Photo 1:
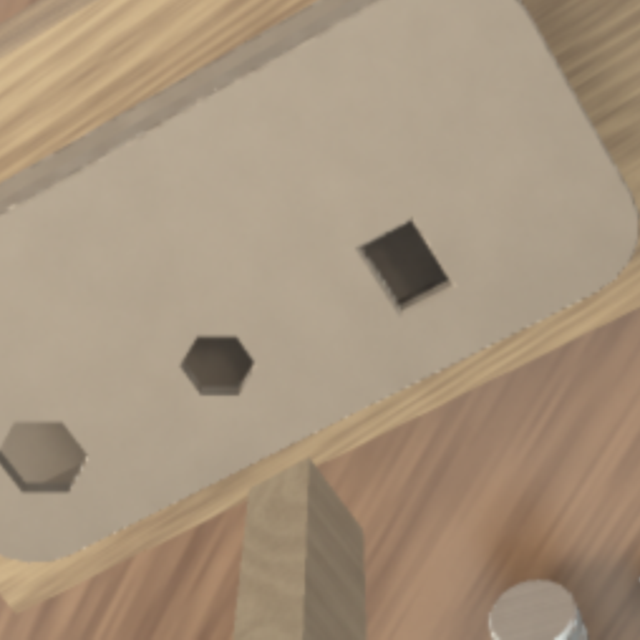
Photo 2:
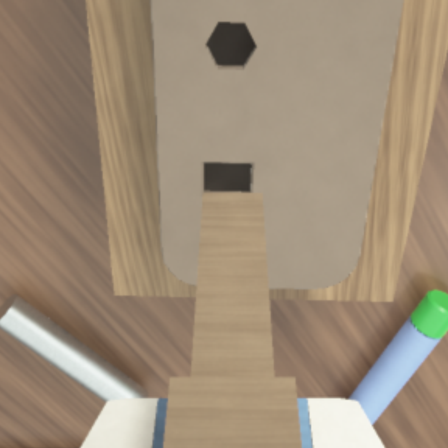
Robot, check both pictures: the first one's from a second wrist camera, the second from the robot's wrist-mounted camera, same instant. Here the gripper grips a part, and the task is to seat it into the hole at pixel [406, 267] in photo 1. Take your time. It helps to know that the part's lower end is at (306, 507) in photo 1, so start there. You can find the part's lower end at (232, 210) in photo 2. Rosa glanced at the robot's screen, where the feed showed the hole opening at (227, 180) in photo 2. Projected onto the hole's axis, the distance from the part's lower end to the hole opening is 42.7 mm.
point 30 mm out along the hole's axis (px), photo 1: (421, 388)
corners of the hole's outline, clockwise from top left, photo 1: (359, 249), (412, 221), (453, 286), (401, 313)
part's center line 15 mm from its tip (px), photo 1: (302, 610)
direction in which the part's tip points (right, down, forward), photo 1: [0.03, -0.29, 0.96]
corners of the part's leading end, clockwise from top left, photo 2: (202, 192), (262, 192), (261, 228), (203, 228)
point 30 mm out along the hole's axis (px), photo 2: (226, 243)
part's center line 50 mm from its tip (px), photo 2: (232, 389)
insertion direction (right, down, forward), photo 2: [0.00, -0.65, 0.76]
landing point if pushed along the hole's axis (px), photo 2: (232, 121)
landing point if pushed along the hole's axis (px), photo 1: (313, 310)
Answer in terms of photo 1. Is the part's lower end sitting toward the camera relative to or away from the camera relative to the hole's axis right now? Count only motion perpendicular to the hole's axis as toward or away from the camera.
away
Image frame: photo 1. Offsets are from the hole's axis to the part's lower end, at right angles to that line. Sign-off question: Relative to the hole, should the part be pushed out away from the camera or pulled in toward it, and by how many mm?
In toward the camera, 6.5 mm
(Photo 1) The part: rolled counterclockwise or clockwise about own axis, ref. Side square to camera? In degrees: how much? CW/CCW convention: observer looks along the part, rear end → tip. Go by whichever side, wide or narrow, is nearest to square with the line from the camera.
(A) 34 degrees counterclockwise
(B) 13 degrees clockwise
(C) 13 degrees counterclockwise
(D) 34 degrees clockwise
A
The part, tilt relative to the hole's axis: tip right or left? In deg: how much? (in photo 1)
0 degrees
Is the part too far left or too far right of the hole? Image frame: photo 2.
right
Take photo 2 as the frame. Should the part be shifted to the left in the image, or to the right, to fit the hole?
It should be shifted to the left.
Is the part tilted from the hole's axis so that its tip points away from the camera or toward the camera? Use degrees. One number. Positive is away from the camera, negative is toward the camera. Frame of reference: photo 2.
0
